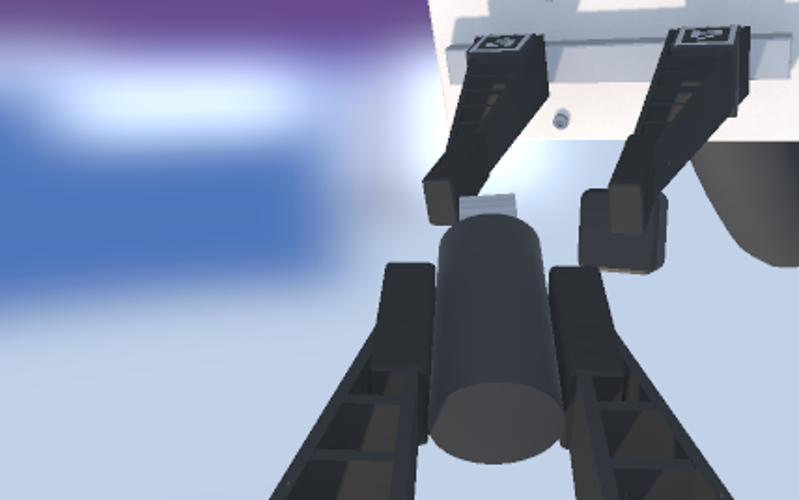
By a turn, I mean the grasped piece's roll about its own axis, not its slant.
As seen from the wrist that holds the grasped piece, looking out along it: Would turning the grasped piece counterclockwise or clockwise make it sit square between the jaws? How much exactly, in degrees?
clockwise, 6 degrees
